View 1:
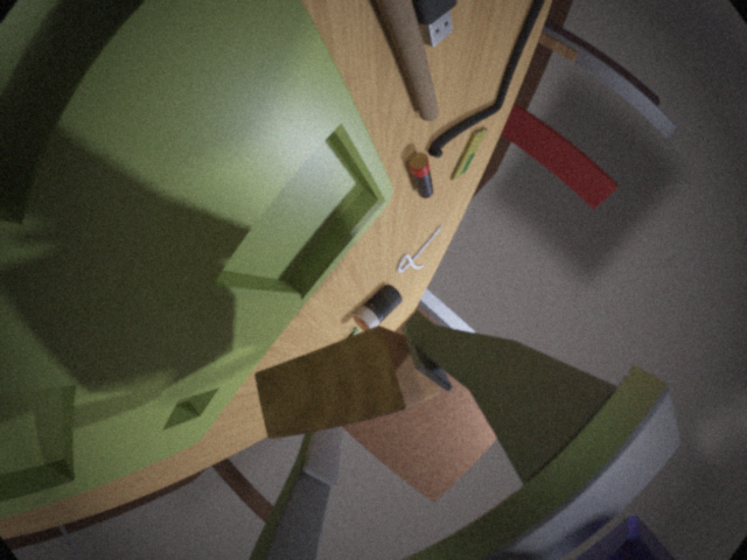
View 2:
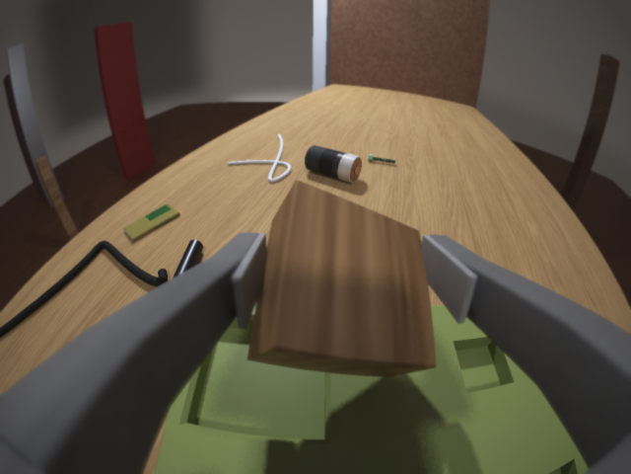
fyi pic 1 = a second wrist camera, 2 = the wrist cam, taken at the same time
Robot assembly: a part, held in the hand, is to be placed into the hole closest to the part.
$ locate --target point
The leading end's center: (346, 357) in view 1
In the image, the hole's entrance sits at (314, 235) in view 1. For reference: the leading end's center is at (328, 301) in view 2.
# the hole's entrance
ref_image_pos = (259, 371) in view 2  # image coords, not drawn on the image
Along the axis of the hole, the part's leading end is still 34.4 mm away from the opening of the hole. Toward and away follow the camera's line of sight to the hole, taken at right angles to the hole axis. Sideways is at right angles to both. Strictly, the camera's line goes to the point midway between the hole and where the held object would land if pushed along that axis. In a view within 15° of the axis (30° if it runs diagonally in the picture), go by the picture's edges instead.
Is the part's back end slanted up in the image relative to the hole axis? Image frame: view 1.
No
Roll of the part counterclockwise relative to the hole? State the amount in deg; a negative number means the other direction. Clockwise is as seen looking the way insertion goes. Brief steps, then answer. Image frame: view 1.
Across its leading end, its midline runs from (298, 374) to (404, 335)
Matched to the hole, that would run from (297, 374) to (404, 335)
So it's rolled about 1° counterclockwise
So: +1
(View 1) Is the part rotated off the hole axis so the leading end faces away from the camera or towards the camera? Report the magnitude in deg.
Away, 10°
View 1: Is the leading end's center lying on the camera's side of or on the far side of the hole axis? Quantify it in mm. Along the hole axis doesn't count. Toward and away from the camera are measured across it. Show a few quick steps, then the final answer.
View 1: leading end at (346, 357), hole at (314, 235)
View 2: leading end at (328, 301), hole at (259, 371)
Let g be the gap along the axis, d the offset away from view 1's camera, and s the offset downward in view 1
s ≈ 22.7 mm
In view 1 it looks 37.4 mm out along the axis: 0.88 g + 0.47 d - 0.06 s = 37.4
In view 2 it looks 29.0 mm across the axis (right is positive): 0.66 d + 0.75 s = 29.0
Solving: g = 34.4 mm, d = 18.1 mm
So: Far side, 18.1 mm
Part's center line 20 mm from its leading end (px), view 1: (361, 409)
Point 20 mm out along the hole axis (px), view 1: (355, 273)
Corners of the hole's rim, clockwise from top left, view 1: (338, 132), (381, 202), (302, 296), (215, 290)
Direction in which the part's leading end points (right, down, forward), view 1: [-0.28, -0.86, 0.42]
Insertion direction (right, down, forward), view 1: [-0.72, -0.65, 0.23]
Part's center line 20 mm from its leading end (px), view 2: (363, 277)
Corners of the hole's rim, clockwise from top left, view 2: (213, 314), (325, 321), (325, 438), (184, 421)
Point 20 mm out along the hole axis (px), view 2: (251, 349)
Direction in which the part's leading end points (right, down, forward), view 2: [-0.44, 0.50, 0.75]
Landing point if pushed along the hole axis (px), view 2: (324, 349)
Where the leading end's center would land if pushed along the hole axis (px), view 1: (285, 294)
